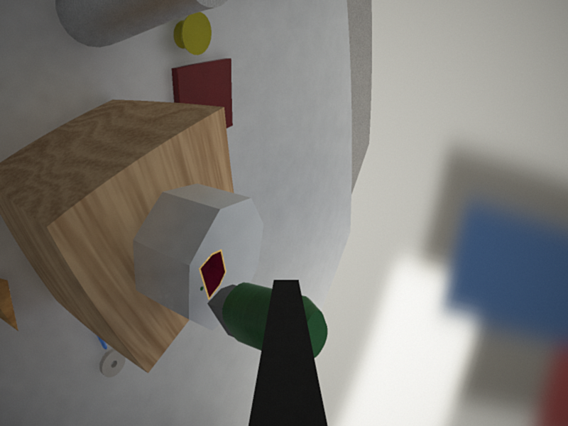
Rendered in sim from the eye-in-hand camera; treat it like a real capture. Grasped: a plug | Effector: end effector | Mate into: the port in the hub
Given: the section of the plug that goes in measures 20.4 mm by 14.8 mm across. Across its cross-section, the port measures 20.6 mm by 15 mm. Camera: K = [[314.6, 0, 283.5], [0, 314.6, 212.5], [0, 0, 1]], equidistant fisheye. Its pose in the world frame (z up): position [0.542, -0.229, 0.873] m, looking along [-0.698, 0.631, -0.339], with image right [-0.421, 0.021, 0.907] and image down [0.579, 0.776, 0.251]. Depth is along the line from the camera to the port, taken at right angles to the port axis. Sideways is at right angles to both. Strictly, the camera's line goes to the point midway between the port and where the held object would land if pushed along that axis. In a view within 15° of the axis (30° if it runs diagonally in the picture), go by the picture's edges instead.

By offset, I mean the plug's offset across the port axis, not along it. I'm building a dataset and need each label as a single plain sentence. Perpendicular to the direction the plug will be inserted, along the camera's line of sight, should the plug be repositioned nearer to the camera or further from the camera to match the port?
It should be repositioned further from the camera.
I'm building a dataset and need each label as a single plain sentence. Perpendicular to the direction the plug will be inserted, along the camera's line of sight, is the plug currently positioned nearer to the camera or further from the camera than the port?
It is positioned nearer to the camera.
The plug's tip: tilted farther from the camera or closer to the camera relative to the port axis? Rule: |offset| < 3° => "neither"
farther
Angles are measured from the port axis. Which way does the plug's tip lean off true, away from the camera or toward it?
Away
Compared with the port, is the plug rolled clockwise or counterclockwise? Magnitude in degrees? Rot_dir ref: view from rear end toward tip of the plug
0°
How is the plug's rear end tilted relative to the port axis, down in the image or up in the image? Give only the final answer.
up
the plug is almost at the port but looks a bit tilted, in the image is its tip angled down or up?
its tip is angled down.
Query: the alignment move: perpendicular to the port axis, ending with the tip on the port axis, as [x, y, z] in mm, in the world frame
[-11.9, -3.0, 0.0]
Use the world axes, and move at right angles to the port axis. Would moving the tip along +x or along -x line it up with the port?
-x
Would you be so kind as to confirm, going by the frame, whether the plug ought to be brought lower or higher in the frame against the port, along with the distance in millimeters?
Higher, 11.9 mm
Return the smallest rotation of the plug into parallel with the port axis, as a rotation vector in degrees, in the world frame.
[-19, -6, 0]
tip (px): (228,307)
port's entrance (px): (214,272)
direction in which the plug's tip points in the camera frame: [-0.80, -0.04, 0.60]
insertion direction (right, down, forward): [-0.91, -0.25, 0.34]
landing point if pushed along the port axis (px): (200,295)
